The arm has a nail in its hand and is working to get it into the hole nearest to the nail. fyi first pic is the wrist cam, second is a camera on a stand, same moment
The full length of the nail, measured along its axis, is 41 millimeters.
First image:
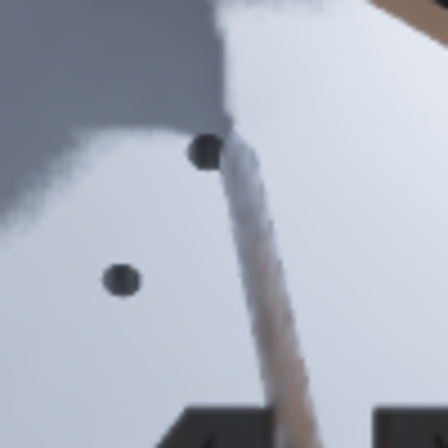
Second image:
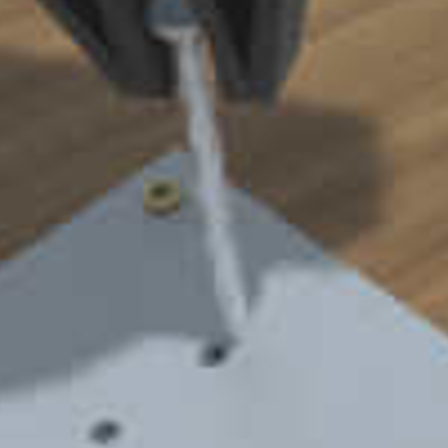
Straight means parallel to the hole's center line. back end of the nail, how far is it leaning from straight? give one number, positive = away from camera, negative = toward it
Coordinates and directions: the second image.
-8°
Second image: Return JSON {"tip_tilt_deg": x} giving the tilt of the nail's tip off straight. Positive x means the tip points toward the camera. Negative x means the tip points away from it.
{"tip_tilt_deg": -8}
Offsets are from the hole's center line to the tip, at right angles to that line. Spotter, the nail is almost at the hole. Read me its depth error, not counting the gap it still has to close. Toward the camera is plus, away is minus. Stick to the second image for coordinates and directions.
-0.7 mm
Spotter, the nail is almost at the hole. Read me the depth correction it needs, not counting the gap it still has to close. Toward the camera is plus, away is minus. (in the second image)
+0.7 mm
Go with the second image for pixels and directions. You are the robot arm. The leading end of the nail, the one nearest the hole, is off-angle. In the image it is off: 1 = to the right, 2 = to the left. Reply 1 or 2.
2
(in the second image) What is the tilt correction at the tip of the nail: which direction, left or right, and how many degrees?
Right, 5°
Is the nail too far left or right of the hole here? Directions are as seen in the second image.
right
